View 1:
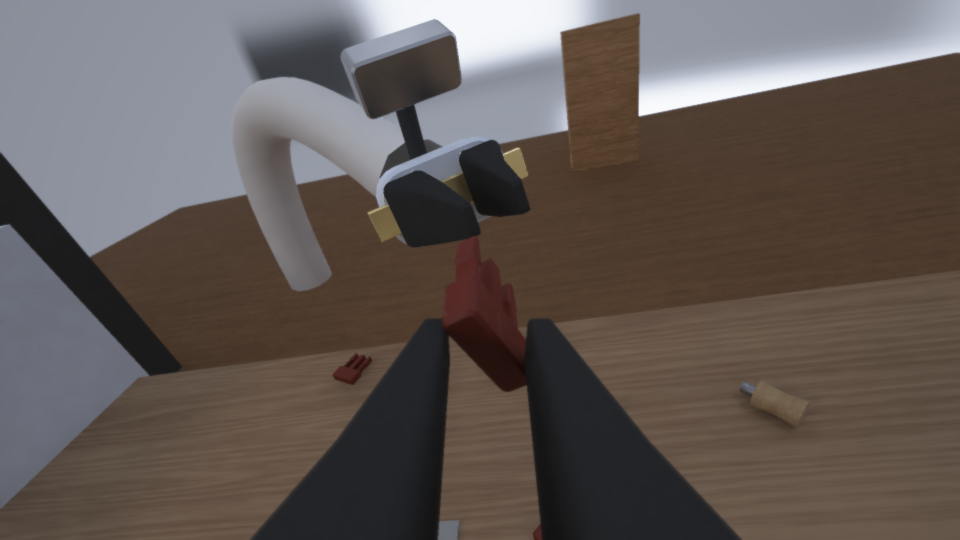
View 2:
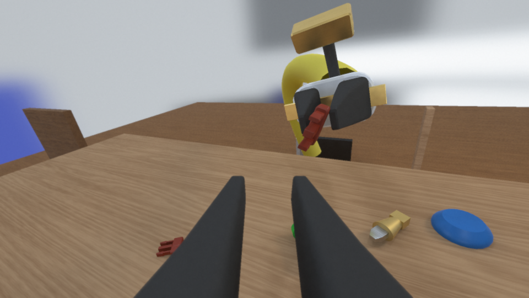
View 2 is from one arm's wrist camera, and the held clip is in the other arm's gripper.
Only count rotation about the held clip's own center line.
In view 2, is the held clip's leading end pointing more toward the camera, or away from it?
Toward

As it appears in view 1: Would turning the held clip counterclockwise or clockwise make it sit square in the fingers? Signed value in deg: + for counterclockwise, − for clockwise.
-31.5

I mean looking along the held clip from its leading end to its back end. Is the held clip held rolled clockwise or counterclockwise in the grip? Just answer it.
Clockwise
